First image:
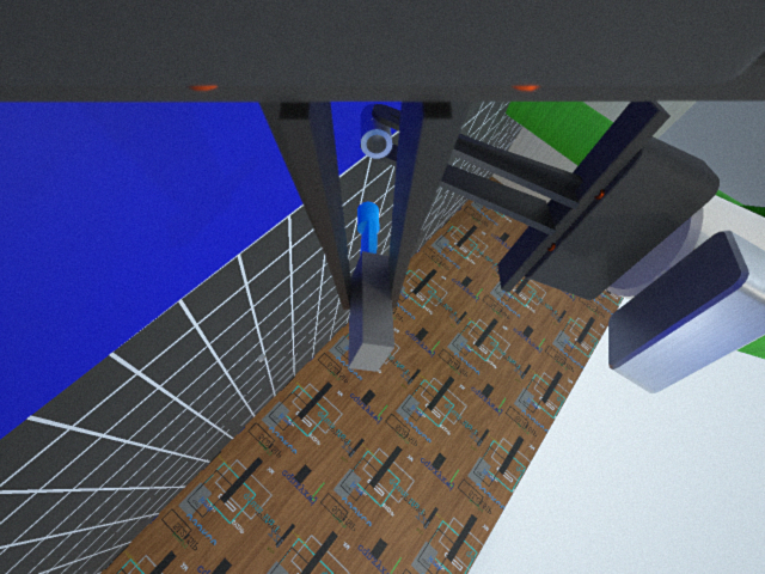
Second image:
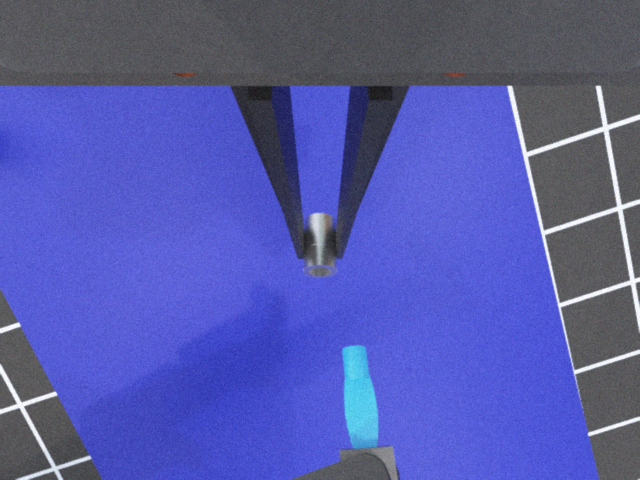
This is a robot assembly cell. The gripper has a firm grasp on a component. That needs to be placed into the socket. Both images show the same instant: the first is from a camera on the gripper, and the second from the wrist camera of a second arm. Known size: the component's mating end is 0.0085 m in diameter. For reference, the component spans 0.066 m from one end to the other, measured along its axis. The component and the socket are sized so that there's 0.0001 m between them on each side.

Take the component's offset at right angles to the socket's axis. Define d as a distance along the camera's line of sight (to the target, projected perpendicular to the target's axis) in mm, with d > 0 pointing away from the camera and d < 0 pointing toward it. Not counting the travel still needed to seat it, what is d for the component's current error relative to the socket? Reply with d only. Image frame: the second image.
1
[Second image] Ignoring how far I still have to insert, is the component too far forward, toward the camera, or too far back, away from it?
It's too far back.
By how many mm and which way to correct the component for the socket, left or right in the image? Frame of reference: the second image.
12 mm left
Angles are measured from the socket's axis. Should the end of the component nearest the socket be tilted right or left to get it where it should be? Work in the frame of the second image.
right
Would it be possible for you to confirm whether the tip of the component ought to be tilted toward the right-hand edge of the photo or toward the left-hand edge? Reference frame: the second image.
It ought to be tilted toward the right-hand edge.
